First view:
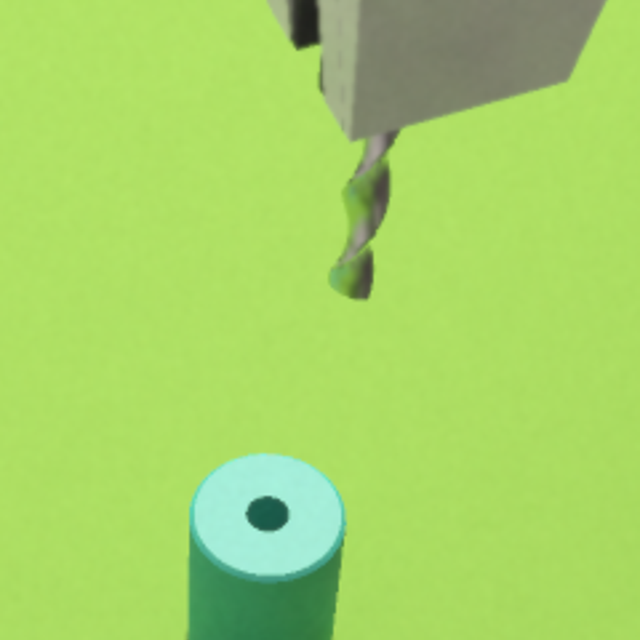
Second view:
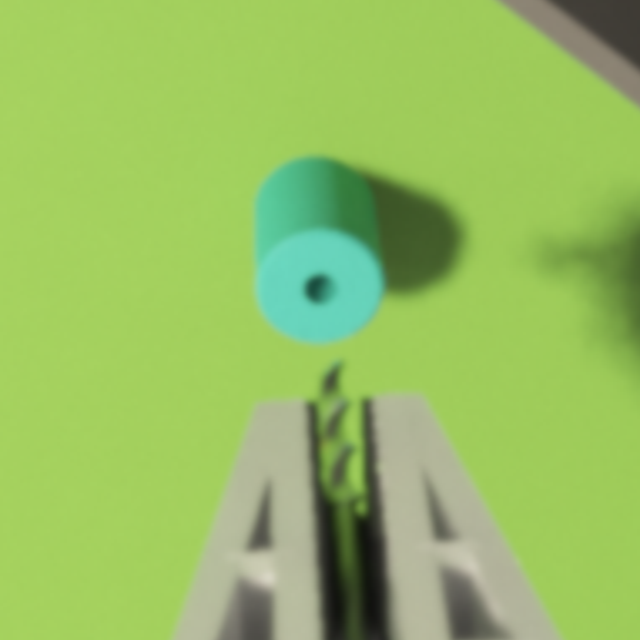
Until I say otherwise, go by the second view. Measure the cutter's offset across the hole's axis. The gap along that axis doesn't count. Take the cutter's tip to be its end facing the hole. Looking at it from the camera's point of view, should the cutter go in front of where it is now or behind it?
behind
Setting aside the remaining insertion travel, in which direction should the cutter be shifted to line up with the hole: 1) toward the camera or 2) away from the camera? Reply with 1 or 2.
2
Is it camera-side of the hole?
Yes.
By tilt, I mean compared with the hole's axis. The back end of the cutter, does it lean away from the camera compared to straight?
No
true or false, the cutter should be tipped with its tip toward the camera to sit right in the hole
true
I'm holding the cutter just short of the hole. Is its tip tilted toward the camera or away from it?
Away from the camera.
